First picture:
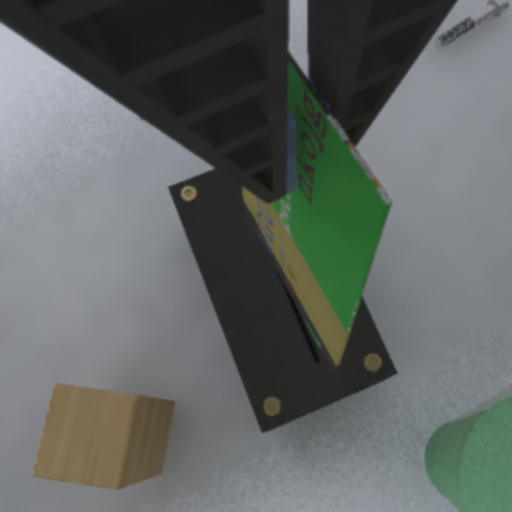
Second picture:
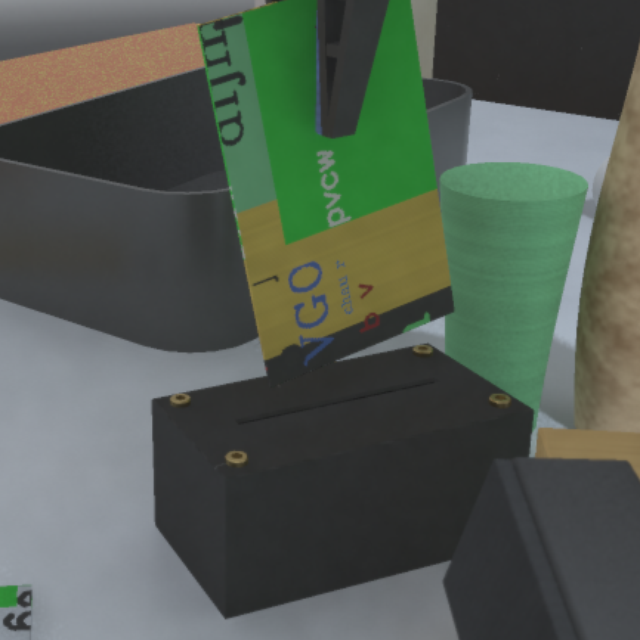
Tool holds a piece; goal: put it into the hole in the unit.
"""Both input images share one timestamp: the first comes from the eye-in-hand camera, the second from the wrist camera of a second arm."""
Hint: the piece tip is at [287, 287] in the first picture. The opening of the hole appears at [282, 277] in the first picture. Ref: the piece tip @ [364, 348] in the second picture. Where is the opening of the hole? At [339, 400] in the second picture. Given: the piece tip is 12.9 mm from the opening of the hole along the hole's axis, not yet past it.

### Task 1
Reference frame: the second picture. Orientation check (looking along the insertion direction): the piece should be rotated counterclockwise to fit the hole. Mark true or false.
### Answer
False
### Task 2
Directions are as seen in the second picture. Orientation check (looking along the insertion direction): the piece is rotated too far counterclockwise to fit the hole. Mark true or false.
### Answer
True
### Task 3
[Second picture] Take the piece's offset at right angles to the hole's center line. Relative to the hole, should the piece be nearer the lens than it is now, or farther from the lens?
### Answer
Nearer
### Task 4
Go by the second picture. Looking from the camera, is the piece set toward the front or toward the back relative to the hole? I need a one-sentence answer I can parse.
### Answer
It is set toward the back.
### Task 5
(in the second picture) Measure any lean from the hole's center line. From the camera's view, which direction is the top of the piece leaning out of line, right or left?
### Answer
Left
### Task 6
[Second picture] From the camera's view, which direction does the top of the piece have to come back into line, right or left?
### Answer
Right
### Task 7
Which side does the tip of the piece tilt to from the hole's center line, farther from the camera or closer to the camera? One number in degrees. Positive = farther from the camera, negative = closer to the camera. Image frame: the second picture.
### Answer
-1
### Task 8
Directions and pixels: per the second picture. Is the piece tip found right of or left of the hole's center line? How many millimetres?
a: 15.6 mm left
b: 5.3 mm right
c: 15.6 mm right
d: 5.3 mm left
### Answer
b
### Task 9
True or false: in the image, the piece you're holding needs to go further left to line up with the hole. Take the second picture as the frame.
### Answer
True
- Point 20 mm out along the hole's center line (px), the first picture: [279, 260]
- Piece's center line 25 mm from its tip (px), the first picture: [289, 246]
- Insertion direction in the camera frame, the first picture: [0.02, 0.30, 0.95]
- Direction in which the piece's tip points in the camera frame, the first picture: [-0.03, 0.47, 0.88]
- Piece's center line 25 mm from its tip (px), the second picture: [348, 252]
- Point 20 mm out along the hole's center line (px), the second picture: [342, 325]
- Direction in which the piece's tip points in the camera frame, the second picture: [0.24, 0.92, 0.31]
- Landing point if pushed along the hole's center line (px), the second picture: [362, 396]
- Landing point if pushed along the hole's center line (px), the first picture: [289, 296]
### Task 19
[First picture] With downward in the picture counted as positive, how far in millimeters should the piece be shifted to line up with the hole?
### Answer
-5.7 mm
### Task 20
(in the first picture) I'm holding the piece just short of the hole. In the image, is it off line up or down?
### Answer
down
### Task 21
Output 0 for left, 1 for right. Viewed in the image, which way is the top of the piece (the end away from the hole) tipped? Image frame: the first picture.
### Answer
1
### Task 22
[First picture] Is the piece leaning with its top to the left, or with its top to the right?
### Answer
Top to the right
